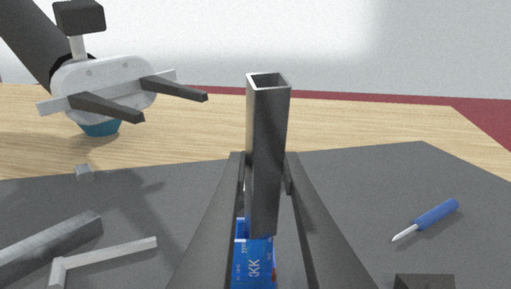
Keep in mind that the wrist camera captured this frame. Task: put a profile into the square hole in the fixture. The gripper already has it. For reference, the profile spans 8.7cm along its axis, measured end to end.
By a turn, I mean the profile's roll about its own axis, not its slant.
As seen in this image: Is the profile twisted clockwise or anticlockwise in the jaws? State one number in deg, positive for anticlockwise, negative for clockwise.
+14
